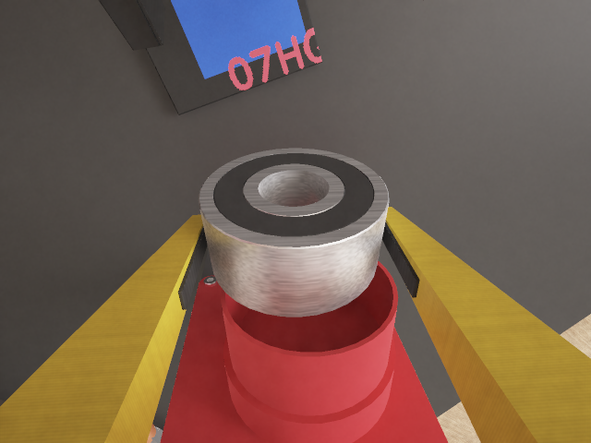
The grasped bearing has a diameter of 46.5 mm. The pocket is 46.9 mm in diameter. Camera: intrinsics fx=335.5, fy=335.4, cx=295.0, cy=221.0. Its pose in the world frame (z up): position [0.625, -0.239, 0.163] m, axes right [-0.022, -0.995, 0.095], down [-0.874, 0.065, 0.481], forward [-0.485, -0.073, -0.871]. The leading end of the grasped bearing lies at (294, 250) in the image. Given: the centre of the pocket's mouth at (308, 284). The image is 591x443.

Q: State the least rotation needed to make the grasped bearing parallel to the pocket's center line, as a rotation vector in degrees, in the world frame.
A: [0, 8, 0]

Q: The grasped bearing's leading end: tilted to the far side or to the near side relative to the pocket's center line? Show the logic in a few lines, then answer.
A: Leading end at (294, 250)
20 mm back along its center line: (293, 190)
If it were straight, that would be at (292, 185)
The difference has a component of 4.1 px to the near side
At about 1.57 px/mm, that's 4.1 / 1.57 = 2.6 mm
Its tail end leans asin(2.6 / 20) = 7° that way, so its leading end points to the far side
So: Far side

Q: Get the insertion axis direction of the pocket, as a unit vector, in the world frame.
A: [-1.00, 0.00, 0.00]

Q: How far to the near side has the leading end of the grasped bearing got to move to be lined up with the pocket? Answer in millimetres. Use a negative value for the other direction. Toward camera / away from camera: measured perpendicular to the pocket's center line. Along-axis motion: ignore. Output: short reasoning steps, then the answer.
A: Leading end at (294, 250), pocket at (308, 284)
Gap along the axis ≈ 8.5 mm
Pushed straight in, it lands at (295, 273)
Its miss has a component of 10.7 px to the far side
Scale that way ≈ 2.18 px/mm
Offset = 10.7 / 2.18 = 4.9 mm
So: 4.9

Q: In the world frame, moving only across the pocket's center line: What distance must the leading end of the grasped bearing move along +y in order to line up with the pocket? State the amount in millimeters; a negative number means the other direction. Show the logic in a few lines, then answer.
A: Move right ≈ 3.8 mm, along [0.00, -0.99, 0.10]
Move to the far side ≈ -4.9 mm, along [0.00, -0.10, -0.99]
y: 3.8 × -0.99 + -4.9 × -0.1 = -3.3 mm
So: -3.3

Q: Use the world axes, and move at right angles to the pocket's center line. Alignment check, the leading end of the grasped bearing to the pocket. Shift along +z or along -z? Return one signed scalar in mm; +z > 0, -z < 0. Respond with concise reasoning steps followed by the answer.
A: Move right ≈ 3.8 mm, along [0.00, -0.99, 0.10]
Move to the far side ≈ -4.9 mm, along [0.00, -0.10, -0.99]
z: 3.8 × 0.1 + -4.9 × -0.99 = 5.2 mm
So: 5.2

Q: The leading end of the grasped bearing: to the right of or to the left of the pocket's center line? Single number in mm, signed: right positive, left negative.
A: -3.8

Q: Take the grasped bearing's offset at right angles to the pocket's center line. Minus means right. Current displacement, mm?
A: 3.8 mm

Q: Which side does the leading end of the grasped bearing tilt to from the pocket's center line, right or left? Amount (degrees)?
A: 1° left

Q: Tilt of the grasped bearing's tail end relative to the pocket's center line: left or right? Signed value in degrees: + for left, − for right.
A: -1

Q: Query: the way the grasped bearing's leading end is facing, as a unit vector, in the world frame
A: [-0.99, 0.00, -0.13]

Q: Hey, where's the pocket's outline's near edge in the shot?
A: (311, 352)

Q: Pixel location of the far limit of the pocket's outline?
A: (306, 240)

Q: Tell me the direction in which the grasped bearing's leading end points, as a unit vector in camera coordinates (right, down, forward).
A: [0.01, 0.80, 0.60]
